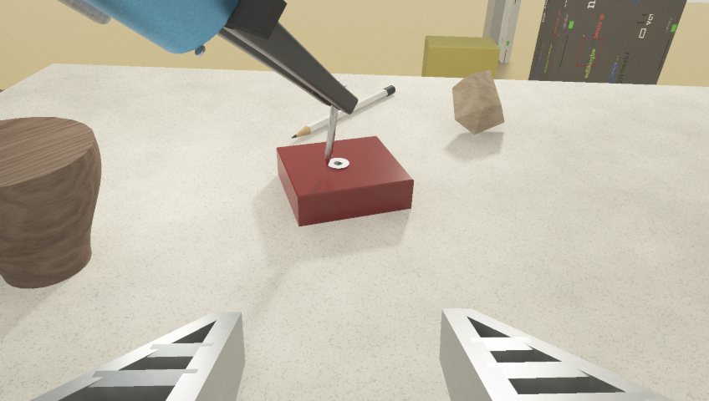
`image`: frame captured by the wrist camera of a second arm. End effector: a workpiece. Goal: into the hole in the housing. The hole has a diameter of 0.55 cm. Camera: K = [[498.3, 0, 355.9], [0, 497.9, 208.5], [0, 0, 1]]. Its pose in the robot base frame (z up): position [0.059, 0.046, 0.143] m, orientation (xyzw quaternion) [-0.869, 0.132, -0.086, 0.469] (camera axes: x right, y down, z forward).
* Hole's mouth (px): (338, 162)
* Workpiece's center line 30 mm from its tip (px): (332, 121)
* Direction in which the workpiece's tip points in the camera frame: [-0.15, 0.86, 0.50]
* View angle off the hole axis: 62.1 degrees
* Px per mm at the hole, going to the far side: 0.7
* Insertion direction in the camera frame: [-0.03, 0.84, 0.55]
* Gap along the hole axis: 3 mm
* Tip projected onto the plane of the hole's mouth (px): (327, 169)
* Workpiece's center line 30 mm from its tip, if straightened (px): (326, 122)

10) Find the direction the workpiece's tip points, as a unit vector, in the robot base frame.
[-0.13, -0.01, -0.99]

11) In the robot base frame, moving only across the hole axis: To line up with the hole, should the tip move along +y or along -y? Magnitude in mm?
+y, 7 mm

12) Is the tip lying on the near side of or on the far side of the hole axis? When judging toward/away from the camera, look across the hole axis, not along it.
Near side

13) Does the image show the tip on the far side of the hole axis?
No

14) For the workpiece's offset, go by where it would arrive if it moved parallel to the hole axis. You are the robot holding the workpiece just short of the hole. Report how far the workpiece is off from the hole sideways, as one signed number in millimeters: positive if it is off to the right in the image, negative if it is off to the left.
-7 mm

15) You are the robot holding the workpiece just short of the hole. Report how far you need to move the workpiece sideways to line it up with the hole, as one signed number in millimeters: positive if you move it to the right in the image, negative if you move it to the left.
+7 mm

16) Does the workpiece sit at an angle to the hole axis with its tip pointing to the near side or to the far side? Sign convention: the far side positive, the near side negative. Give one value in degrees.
-2.7

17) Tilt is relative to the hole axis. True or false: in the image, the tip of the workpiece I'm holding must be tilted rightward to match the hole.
True

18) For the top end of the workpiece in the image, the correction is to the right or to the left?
left
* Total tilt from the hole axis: 7.6 degrees
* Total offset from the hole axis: 12 mm
